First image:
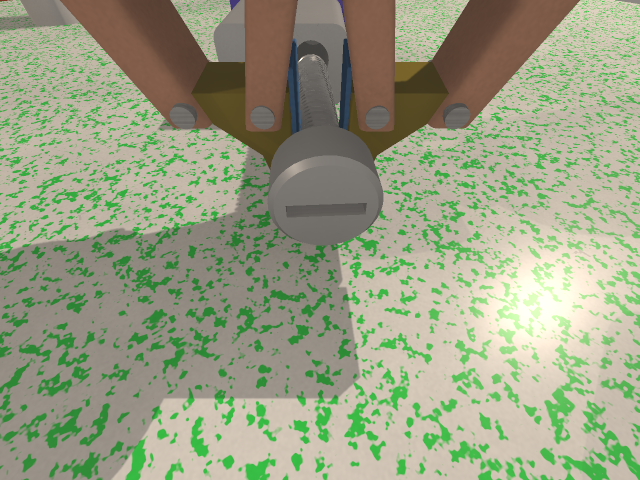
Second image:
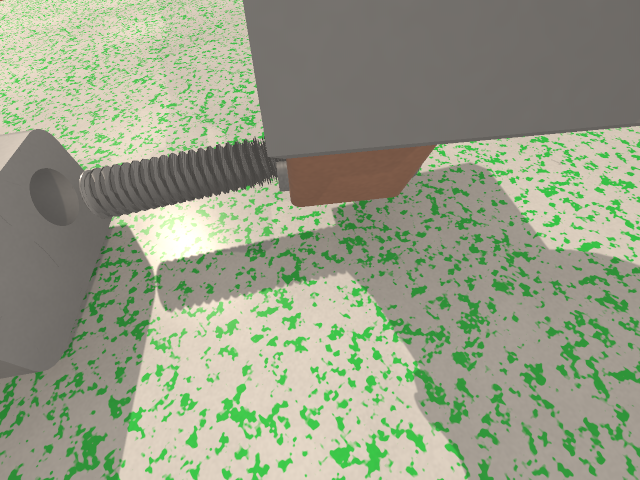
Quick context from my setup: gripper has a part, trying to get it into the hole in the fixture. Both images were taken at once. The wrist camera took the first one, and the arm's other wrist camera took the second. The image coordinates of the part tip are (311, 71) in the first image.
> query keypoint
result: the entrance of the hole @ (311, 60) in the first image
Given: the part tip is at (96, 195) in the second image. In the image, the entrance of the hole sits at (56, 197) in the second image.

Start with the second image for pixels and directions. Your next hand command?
Tilt the part's back end 2.3 degrees toward the bottom of the picture and 2.5 degrees to the near side, pivoting on its leading end. Move the part 0.9 mm toward the top of the picture and 0.8 mm to the near side. Then guide it straight in.
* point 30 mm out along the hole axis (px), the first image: (309, 92)
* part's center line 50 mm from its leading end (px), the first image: (318, 141)
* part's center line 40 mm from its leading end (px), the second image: (264, 160)
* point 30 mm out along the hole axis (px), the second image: (186, 176)
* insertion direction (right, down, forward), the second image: [-0.99, 0.17, -0.03]
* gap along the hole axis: 8.3 mm
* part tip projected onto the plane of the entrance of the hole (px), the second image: (60, 200)
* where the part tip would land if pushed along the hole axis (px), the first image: (311, 63)
